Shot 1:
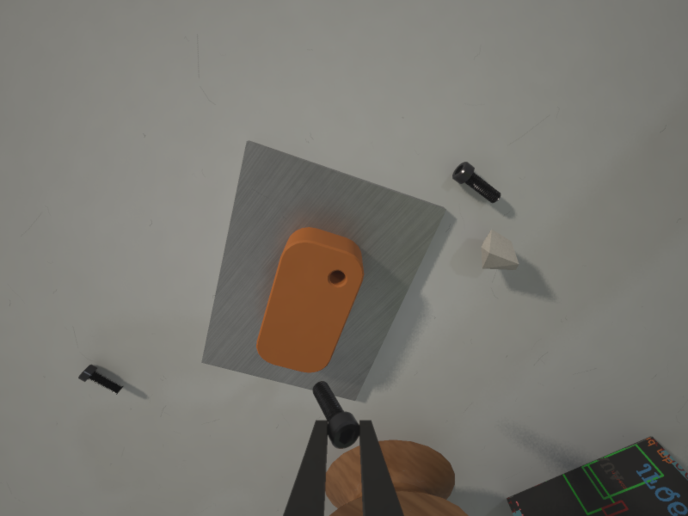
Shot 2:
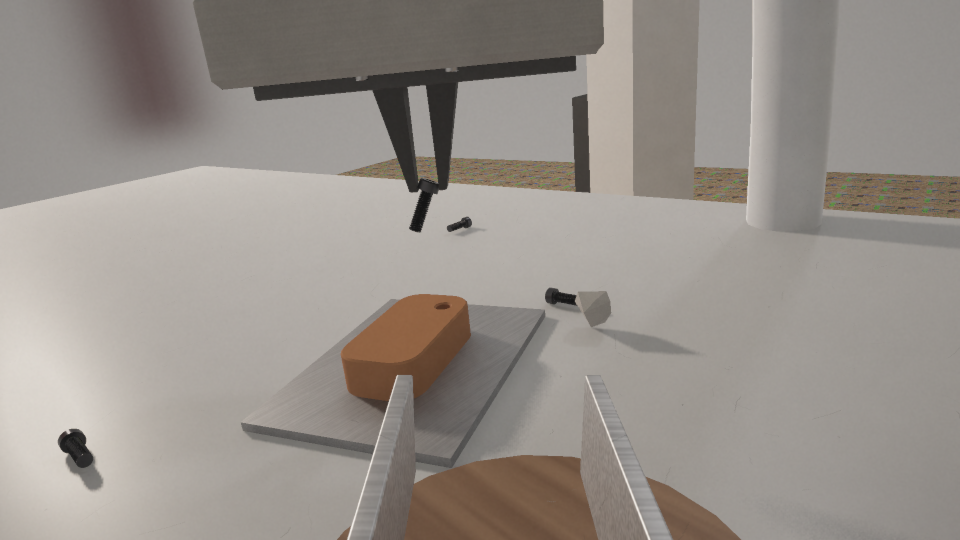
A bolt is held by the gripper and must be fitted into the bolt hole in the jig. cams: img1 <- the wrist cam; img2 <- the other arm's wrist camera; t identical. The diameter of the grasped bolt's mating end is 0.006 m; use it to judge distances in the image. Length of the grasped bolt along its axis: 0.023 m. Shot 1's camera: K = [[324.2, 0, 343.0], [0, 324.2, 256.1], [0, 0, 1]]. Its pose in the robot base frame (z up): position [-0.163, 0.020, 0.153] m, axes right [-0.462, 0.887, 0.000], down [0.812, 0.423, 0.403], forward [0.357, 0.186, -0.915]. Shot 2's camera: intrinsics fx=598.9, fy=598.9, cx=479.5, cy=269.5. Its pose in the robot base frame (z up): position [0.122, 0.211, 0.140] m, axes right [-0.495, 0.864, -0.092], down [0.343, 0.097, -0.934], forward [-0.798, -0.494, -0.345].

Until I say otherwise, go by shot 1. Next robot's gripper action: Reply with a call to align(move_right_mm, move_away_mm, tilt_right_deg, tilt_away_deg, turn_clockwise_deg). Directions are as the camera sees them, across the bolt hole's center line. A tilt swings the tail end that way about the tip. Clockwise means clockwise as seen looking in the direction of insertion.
align(4.1, -19.8, -23, 10, 0)
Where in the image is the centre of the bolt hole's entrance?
[337, 278]
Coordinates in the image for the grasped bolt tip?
[320, 388]
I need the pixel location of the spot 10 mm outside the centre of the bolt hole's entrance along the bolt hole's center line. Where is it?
[337, 289]
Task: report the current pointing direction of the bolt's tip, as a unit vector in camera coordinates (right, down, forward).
[-0.40, -0.24, 0.88]
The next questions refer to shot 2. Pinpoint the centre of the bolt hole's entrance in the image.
[443, 305]
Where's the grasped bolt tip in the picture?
[414, 230]
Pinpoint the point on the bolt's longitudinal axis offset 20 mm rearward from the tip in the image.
[428, 187]
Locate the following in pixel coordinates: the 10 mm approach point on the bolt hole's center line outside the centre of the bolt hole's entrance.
[440, 287]
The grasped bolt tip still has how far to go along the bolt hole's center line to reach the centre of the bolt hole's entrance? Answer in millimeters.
45.5 mm
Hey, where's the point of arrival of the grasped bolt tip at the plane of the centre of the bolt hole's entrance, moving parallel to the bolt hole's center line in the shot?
[427, 323]
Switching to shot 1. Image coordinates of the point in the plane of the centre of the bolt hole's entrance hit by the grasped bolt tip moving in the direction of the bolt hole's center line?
[326, 314]
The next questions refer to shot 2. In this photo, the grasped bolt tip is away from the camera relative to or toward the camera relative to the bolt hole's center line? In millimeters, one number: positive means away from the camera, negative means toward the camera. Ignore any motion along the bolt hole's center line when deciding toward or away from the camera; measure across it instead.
-18.3
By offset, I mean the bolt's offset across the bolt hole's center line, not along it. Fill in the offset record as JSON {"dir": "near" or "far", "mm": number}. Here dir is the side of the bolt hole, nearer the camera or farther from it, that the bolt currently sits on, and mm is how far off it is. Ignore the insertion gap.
{"dir": "near", "mm": 18.3}
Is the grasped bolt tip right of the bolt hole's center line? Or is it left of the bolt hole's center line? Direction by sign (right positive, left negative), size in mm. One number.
-8.5
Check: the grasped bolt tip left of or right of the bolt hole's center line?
left
